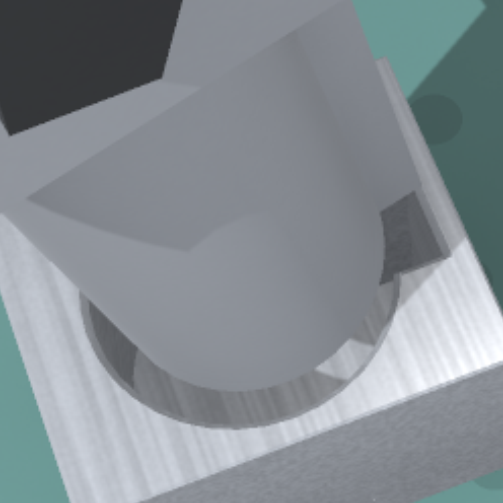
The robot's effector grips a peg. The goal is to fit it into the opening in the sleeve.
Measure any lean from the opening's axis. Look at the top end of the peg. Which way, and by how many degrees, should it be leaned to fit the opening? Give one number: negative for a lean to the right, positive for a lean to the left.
-8°

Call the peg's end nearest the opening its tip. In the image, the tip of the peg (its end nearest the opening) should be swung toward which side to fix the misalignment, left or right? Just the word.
left

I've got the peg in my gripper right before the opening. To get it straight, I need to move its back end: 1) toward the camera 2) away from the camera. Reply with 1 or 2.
2

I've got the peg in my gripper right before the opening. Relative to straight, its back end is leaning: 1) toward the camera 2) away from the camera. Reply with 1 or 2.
1

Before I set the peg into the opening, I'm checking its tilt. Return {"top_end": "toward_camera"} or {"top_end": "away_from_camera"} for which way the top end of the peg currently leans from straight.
{"top_end": "toward_camera"}

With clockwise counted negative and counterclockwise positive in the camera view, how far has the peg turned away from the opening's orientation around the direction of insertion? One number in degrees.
+9°

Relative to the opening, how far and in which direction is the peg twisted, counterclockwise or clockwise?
It's twisted 9° counterclockwise.

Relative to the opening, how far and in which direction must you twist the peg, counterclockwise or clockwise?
Twist it 9° clockwise.

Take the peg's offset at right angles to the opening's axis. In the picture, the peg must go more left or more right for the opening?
More left
